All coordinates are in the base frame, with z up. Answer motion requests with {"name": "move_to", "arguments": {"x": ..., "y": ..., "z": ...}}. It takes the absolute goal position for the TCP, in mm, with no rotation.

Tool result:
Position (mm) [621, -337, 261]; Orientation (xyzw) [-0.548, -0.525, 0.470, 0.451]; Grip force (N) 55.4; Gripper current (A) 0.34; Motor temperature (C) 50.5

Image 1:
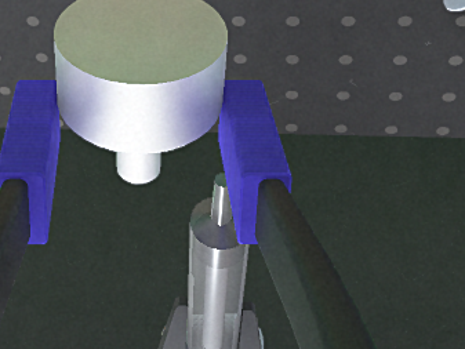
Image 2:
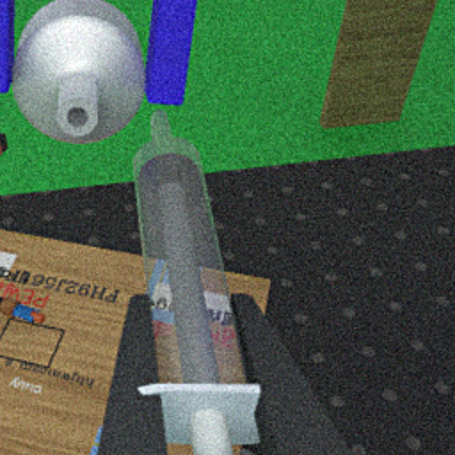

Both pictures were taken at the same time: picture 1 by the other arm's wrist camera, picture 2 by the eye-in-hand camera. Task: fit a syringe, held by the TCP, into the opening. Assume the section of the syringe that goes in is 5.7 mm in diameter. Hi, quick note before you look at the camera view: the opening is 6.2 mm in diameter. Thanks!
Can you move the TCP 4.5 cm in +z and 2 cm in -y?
{"name": "move_to", "arguments": {"x": 621, "y": -357, "z": 306}}
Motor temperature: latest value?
50.5 C
